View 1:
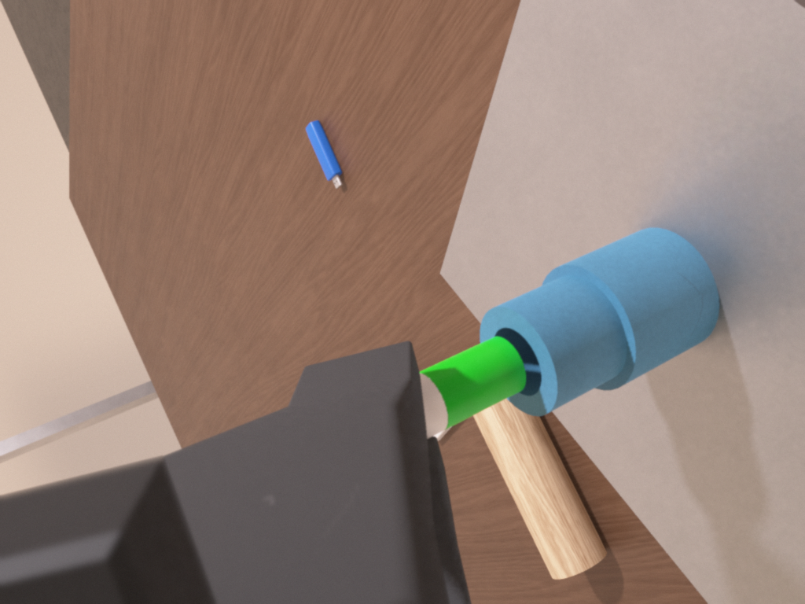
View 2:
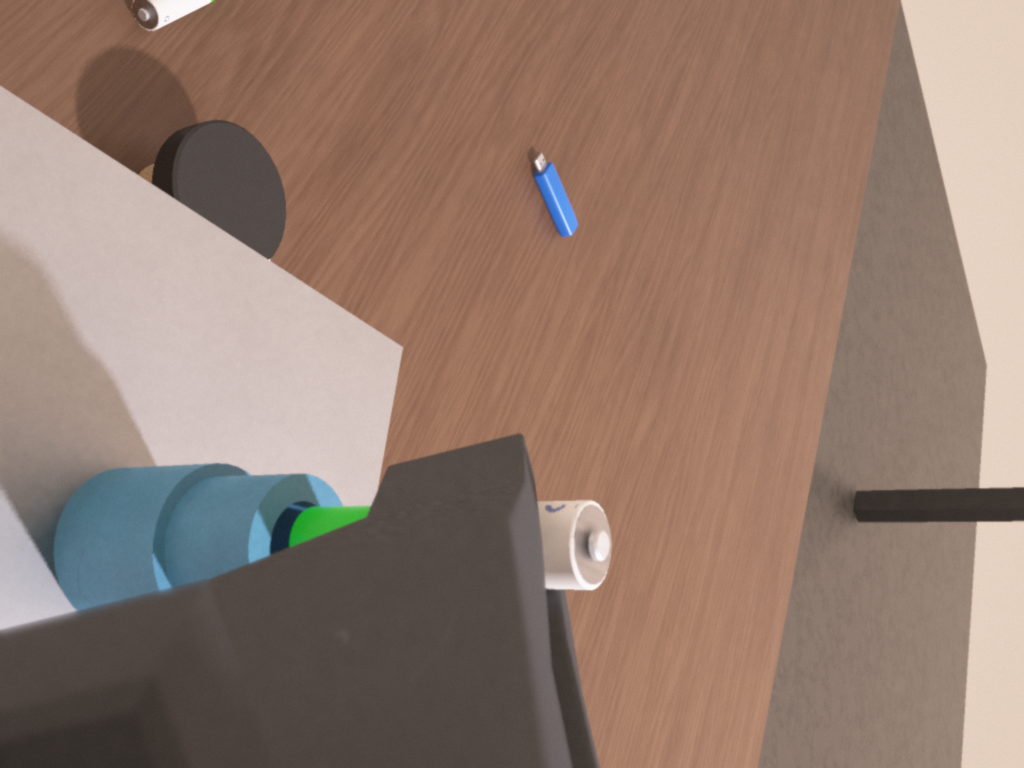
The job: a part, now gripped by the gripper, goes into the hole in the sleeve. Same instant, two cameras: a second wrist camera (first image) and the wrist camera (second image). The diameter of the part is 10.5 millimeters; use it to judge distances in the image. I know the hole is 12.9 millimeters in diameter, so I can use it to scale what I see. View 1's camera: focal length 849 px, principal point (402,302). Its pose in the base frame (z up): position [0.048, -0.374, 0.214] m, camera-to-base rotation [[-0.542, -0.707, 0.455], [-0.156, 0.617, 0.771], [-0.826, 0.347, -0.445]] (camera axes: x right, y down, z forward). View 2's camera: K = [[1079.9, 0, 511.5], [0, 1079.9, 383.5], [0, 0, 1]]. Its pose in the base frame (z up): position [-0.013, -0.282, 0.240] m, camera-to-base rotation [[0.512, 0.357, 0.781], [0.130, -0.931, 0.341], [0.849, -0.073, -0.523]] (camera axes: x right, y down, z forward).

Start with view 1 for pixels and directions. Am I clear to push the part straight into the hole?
Yes. It's lined up and straight, so push it straight in.
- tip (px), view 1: (507,363)
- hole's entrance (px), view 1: (516,361)
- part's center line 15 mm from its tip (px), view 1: (438,397)
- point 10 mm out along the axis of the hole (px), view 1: (471,384)
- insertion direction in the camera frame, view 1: [0.83, -0.35, 0.44]
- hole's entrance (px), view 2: (302,547)
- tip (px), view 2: (313,544)
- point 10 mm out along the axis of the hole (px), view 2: (358,547)
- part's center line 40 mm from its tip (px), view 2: (564,544)
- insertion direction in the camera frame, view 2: [-0.85, 0.07, 0.52]
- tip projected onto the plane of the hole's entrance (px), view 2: (306,544)
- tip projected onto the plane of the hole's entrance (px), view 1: (513,360)
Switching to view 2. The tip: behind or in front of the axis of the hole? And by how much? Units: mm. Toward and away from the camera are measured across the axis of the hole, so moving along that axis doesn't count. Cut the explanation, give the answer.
behind, 0.8 mm
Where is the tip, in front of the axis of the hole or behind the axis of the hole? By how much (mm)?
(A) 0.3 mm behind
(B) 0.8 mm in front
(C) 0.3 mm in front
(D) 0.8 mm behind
D
